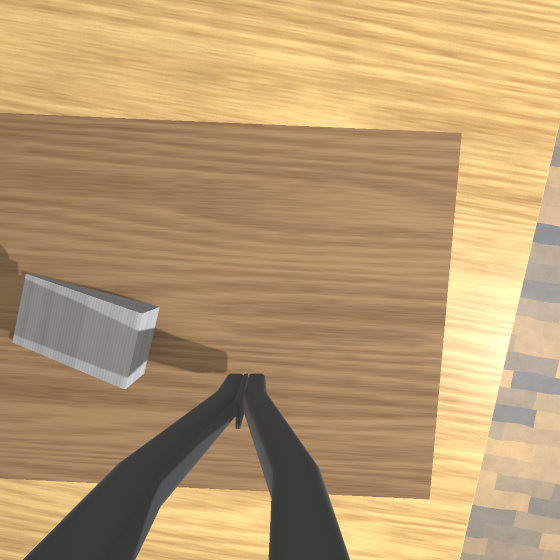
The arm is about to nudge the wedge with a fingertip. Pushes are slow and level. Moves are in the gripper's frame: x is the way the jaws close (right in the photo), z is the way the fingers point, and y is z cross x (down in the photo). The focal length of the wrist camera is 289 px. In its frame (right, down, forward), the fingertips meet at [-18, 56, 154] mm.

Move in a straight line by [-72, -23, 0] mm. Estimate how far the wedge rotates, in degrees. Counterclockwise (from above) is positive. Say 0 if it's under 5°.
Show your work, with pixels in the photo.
The push goes from [246, 385] to [109, 342].
In the photo, it goes mostly left.
The center of mass is at [96, 331]. Projected to the push's height, it's at [85, 335].
The push's line passes through the center of mass.
Pushing left, through the center of mass, slides it with almost no turn.
Answer: 0

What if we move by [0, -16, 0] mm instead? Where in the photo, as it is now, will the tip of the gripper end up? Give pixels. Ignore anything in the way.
[245, 355]

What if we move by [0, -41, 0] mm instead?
[245, 309]
